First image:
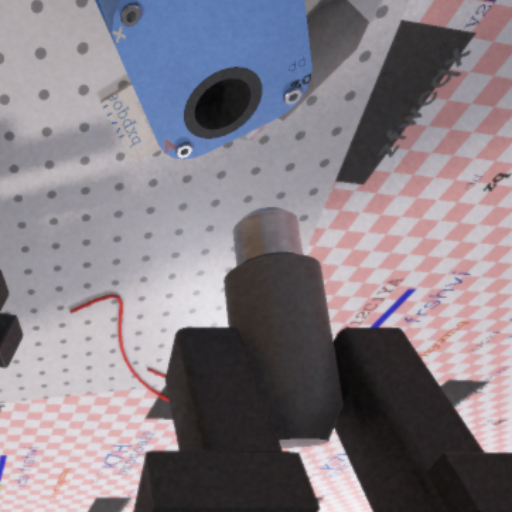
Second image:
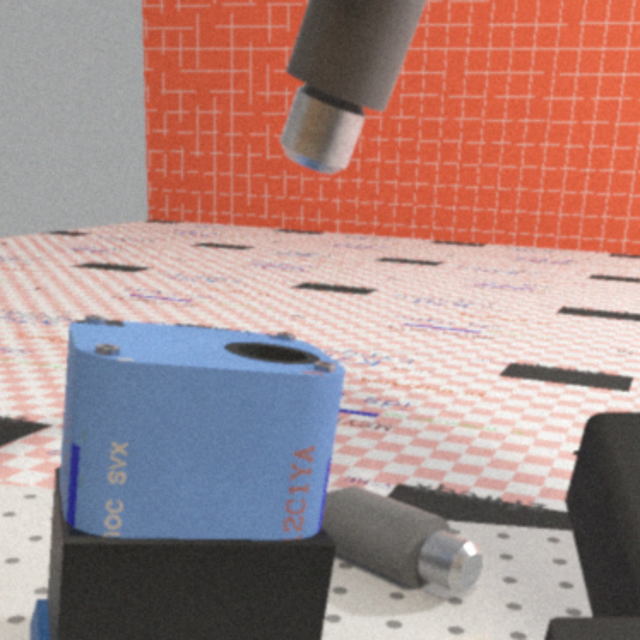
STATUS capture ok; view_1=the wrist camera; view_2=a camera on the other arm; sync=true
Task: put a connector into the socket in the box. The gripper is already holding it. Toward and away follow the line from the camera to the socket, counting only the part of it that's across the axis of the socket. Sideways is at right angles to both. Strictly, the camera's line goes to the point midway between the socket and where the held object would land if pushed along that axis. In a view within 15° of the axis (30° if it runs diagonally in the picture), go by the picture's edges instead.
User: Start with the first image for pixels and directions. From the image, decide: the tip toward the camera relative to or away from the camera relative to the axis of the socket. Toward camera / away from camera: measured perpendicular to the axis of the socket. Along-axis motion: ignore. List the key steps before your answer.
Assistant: The first image: tip at (263, 218), socket at (222, 104)
The second image: tip at (309, 164), socket at (272, 353)
Let g be the gap along the axis, d the offset away from the first image's camera, and s the offset to the right in the first image
s ≈ -2.6 mm
In the first image it looks 26.2 mm out along the axis: 0.66 g + 0.75 d + 0.01 s = 26.2
In the second image it looks 36.7 mm out along the axis: 0.98 g + 0.07 d + 0.18 s = 36.7
Solving: g = 37.8 mm, d = 1.7 mm
Answer: Away
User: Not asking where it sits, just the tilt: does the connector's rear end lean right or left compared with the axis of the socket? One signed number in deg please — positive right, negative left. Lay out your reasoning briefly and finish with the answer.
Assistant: Tip at (263, 218)
50 mm back along its center line: (292, 440)
If it were straight, that would be at (358, 419)
The difference has a component of 71.2 px left
At about 5.75 px/mm, that's 71.2 / 5.75 = 12.4 mm
Its rear end leans asin(12.4 / 50) = 14° that way, so its tip points right
Answer: -14
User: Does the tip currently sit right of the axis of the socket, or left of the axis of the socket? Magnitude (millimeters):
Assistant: Left, 2.6 mm
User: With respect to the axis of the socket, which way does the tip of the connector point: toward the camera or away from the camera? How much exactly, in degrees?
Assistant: Toward, 7 degrees
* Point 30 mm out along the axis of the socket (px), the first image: (261, 184)
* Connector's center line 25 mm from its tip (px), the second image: (357, 29)
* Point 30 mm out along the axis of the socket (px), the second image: (291, 203)
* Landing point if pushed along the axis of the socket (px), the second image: (284, 356)
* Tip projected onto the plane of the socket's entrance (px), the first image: (214, 115)
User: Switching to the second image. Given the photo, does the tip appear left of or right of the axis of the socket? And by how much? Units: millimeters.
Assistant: Right, 2.5 mm
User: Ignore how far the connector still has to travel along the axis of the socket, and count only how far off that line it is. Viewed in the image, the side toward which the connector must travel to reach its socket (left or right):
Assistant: Left
